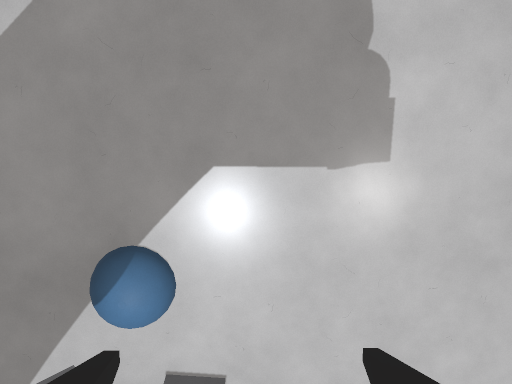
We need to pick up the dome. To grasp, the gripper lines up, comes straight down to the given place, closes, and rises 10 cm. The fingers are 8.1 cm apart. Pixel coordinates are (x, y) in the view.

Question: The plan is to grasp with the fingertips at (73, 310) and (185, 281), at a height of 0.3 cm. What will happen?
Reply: It's held firmly, and lifts cleanly.

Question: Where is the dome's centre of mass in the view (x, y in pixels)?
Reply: (130, 292)
